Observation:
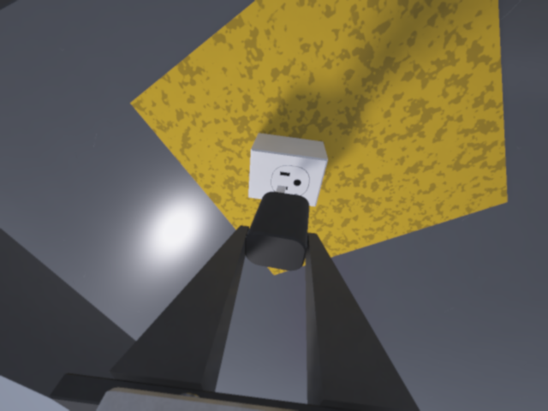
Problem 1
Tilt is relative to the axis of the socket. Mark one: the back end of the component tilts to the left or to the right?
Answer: left
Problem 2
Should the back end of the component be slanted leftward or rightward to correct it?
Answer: It should be slanted rightward.
